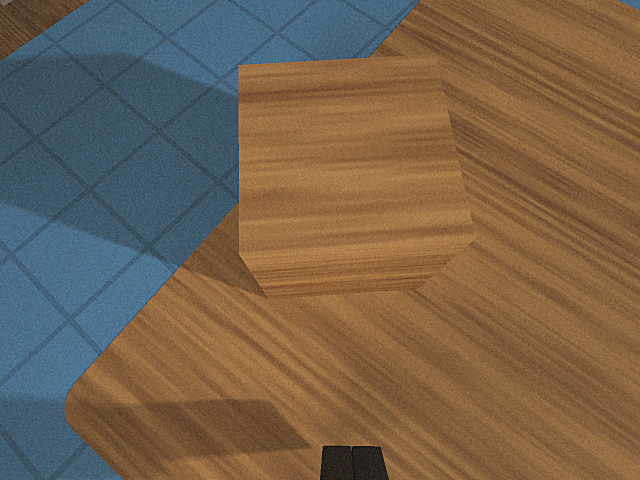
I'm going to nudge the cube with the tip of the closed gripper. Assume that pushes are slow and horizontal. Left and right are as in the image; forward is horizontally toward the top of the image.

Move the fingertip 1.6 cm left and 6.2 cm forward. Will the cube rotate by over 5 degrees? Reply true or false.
true
